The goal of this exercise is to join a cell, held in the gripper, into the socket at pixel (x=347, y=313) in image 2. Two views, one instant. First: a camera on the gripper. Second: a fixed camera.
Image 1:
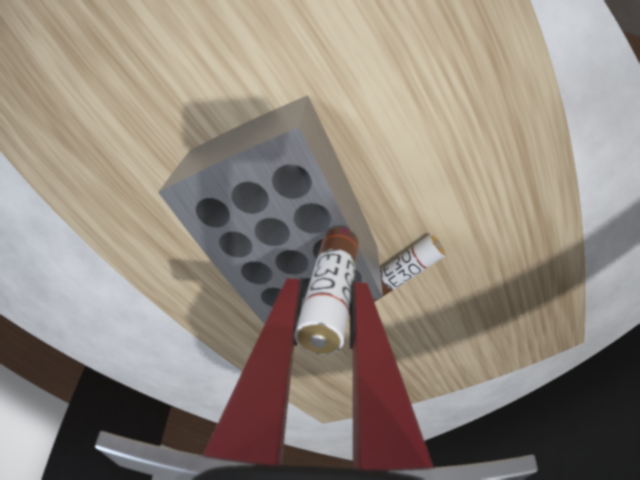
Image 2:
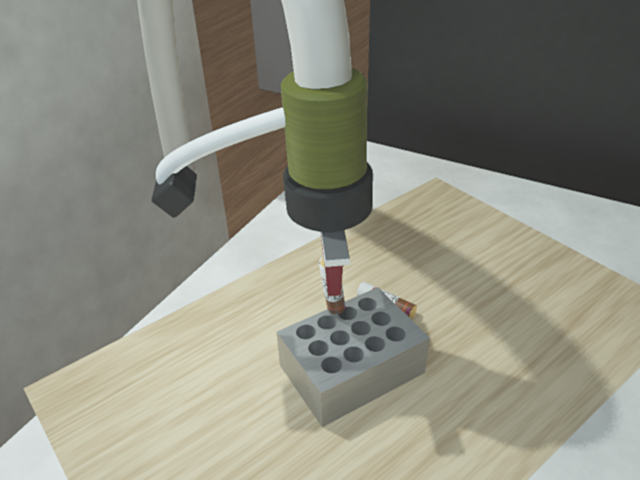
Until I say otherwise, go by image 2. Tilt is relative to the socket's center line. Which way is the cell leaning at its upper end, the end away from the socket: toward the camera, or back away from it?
Toward the camera

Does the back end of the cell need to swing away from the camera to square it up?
Yes

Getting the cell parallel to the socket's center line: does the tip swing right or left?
Left

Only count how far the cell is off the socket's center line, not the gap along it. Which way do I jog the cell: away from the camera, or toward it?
toward

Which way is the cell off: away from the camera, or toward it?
away

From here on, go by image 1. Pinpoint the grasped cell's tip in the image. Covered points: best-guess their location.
(341, 242)

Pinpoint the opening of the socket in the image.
(330, 251)

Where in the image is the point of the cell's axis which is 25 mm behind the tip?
(334, 273)

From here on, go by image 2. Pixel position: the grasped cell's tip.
(336, 306)

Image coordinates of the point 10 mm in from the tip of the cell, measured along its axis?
(335, 300)

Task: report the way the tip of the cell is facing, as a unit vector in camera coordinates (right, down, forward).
[0.11, 0.69, 0.71]

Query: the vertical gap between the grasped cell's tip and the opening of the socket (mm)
4.9

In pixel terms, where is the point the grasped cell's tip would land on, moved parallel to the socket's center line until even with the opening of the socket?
(336, 310)

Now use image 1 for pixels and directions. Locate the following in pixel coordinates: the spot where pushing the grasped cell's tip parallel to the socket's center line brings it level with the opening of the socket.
(341, 236)
